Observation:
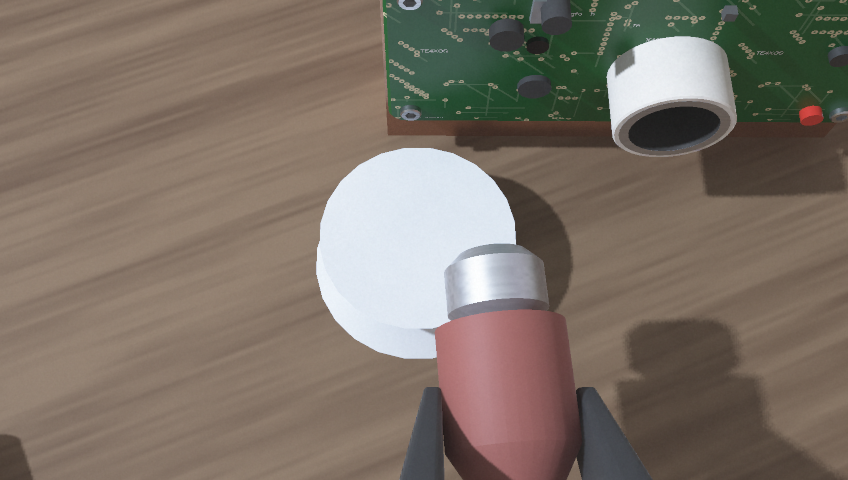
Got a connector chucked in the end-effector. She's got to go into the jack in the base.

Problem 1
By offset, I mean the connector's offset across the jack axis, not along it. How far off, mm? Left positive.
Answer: 38.1 mm
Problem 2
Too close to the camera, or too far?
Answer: Too close.
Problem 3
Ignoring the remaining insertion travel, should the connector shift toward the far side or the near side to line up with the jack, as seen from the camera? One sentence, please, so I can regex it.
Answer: It should shift toward the far side.
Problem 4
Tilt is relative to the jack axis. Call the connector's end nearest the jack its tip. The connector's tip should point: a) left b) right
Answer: b
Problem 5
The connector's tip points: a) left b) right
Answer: a
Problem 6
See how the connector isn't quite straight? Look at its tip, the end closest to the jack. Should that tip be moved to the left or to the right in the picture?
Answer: Right
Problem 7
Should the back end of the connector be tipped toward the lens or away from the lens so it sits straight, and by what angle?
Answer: Toward the lens, 3.6°
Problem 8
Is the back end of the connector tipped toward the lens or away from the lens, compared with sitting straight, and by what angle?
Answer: Away from the lens, 3.6°
